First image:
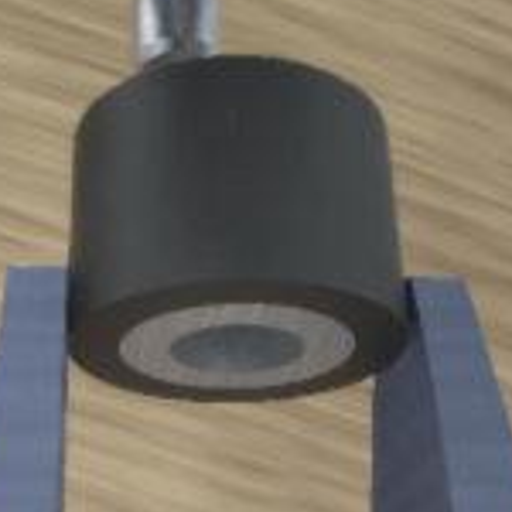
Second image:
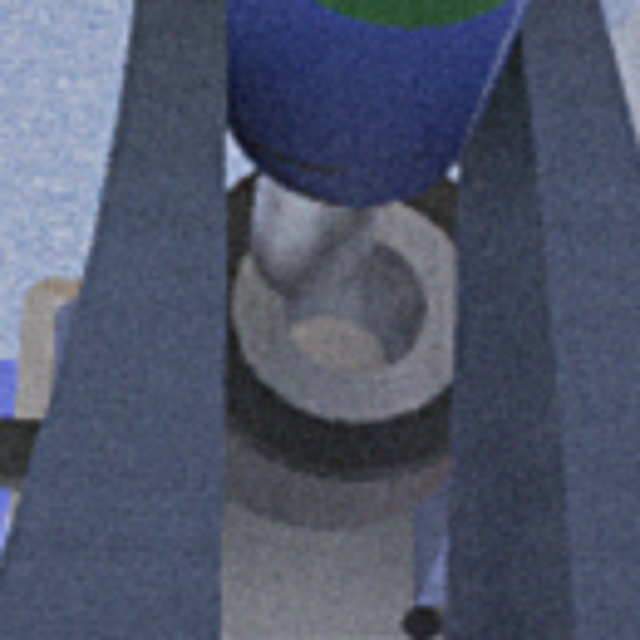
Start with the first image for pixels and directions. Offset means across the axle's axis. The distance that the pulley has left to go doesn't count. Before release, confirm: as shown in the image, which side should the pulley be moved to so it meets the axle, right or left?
Left

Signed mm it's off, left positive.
-5.0 mm

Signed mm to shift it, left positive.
5.0 mm
